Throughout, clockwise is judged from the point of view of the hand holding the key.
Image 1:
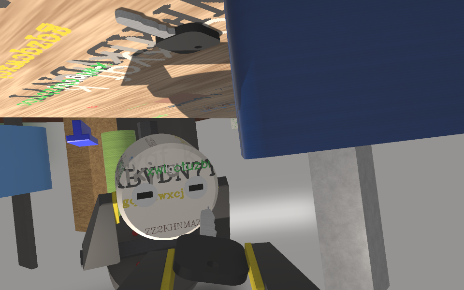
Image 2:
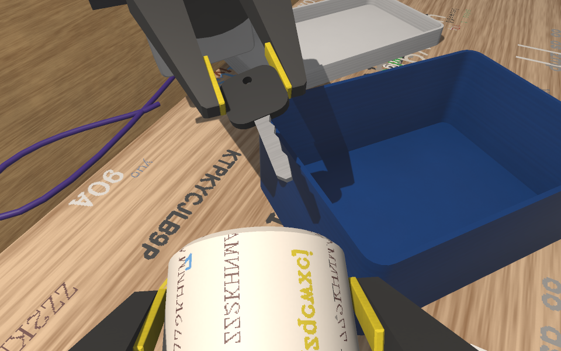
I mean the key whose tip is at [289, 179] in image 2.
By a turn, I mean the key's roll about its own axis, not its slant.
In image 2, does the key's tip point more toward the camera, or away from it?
toward

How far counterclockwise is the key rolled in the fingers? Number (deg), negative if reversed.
-13

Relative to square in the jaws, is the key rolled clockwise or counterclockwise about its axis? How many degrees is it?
clockwise, 13°
